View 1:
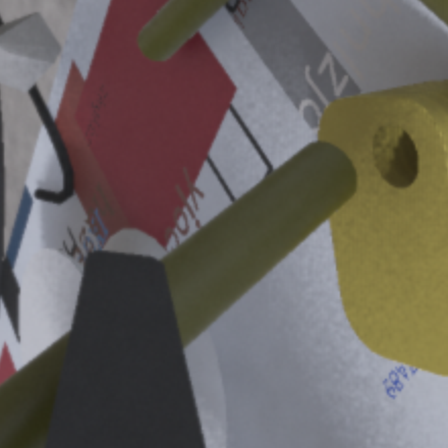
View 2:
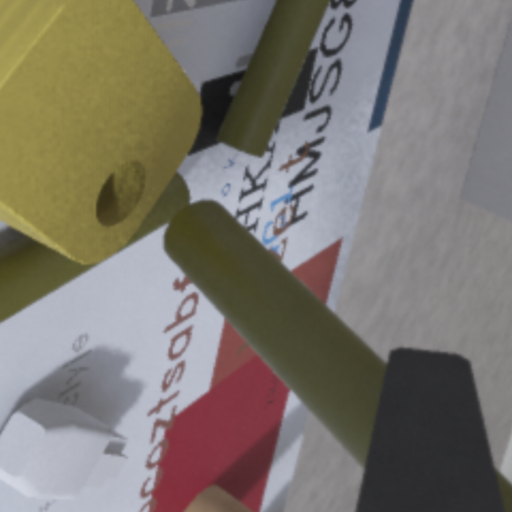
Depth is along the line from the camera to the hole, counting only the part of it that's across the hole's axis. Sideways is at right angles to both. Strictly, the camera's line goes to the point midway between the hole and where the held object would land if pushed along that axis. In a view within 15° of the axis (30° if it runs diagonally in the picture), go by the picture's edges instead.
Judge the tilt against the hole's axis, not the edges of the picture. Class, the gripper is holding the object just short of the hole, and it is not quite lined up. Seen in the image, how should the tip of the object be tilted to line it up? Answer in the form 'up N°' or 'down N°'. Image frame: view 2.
down 13.1°
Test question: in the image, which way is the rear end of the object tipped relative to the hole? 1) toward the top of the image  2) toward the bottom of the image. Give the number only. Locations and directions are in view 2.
2
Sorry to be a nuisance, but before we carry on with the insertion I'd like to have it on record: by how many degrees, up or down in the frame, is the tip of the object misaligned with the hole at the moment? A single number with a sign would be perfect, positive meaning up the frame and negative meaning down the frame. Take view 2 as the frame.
+13.1°
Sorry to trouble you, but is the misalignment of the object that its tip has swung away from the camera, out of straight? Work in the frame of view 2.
Yes
